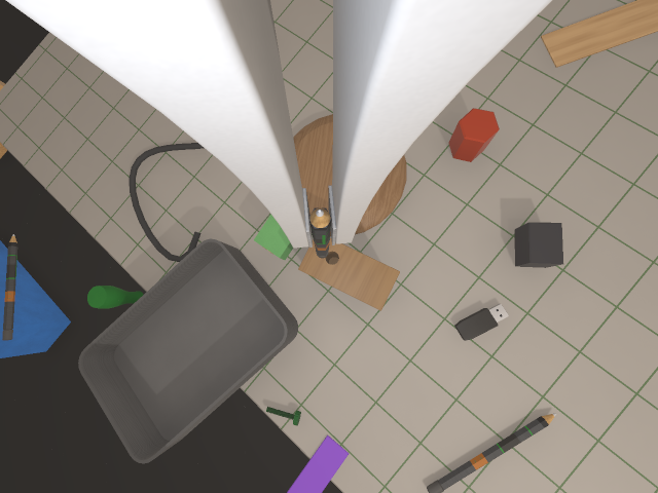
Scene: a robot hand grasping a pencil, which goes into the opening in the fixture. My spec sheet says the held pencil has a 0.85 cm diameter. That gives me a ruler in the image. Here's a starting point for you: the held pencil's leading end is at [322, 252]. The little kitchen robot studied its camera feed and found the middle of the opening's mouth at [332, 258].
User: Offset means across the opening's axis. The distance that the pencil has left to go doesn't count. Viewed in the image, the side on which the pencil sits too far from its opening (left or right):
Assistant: Left
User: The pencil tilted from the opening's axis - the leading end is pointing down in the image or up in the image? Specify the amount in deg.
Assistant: 0 deg
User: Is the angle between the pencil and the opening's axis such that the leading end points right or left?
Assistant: Left
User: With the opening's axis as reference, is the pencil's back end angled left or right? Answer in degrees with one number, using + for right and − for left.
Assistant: 4
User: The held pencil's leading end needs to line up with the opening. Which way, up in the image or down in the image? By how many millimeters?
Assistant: Down, 2.2 mm
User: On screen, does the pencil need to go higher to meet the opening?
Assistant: No
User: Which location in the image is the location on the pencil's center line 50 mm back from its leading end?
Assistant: [321, 242]
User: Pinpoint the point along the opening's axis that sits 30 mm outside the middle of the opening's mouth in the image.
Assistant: [330, 253]
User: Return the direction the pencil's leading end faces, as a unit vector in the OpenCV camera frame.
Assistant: [0.03, 0.11, 0.99]
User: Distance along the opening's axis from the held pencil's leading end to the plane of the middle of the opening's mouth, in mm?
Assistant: Hard to tell when looking along the axis: about 14 to 40 mm. A side view would help.
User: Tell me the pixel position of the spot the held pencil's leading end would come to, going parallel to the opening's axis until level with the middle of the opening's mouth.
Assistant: [324, 255]
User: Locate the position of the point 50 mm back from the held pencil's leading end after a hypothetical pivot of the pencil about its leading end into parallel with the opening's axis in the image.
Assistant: [315, 241]
